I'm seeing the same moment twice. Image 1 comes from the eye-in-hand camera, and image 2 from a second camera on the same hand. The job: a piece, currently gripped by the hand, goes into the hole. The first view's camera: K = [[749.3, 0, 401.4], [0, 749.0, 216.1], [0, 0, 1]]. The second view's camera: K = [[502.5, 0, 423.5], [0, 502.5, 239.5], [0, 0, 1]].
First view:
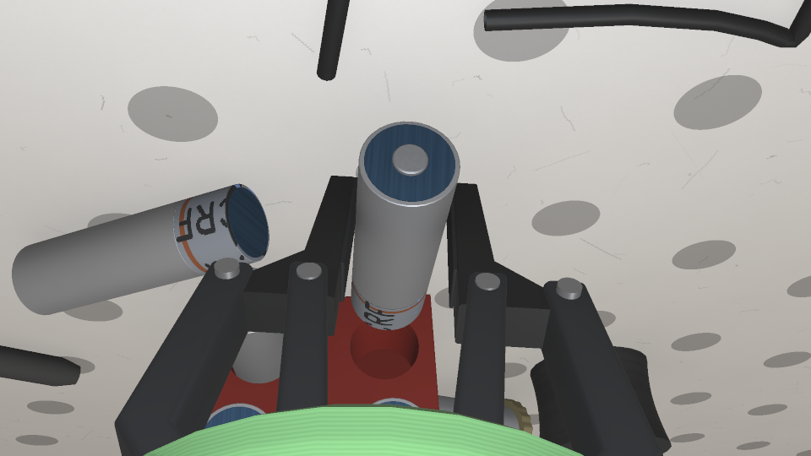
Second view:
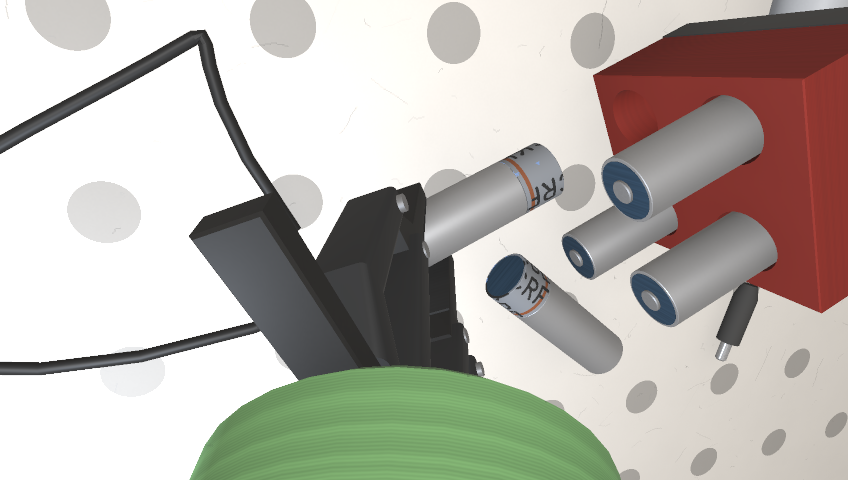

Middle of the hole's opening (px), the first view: (384,346)
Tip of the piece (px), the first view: (387,296)
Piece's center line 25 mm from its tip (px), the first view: (393,257)
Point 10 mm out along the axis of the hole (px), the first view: (385,334)
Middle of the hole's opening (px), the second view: (634,118)
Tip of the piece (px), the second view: (546,169)
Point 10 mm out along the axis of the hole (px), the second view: (612,130)
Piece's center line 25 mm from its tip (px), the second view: (487,200)
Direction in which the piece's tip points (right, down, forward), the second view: [0.86, -0.46, 0.20]
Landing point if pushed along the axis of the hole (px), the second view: (636,119)
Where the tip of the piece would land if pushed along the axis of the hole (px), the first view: (384,349)

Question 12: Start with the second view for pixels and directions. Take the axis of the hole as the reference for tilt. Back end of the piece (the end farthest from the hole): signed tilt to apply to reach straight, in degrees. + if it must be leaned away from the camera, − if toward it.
3°

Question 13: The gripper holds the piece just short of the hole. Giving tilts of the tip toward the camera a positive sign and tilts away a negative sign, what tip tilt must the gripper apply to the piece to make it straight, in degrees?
+3°

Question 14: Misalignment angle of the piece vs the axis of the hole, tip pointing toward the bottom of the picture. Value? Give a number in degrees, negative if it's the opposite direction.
1

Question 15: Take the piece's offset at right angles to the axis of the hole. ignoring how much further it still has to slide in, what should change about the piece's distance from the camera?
make it farther

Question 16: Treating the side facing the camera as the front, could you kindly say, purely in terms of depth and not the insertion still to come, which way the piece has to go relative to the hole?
Toward the back

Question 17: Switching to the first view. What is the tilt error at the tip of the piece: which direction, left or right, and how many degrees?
Left, 2°

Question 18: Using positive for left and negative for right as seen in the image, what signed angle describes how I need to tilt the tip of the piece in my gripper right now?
-2°
